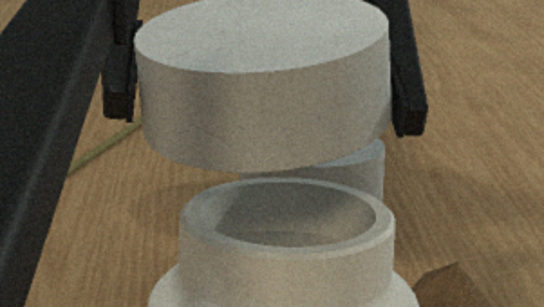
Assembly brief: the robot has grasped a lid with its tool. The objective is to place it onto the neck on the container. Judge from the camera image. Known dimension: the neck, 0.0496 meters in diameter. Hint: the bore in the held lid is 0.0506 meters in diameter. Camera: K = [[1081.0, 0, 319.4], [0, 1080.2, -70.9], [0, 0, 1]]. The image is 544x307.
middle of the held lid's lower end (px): (268, 117)
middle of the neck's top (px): (287, 212)
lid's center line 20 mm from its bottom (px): (262, 32)
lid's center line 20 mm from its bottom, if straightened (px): (271, 29)
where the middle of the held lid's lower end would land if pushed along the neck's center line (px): (264, 220)
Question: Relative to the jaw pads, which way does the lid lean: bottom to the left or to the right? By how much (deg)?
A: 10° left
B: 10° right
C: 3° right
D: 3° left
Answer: B
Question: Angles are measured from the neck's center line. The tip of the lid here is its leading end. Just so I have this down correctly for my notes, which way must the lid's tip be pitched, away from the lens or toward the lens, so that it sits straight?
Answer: Toward
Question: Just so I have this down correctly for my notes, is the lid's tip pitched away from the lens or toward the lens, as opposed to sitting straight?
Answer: Away
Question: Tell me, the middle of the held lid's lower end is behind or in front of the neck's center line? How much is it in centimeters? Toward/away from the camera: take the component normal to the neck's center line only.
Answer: in front, 0.57 cm
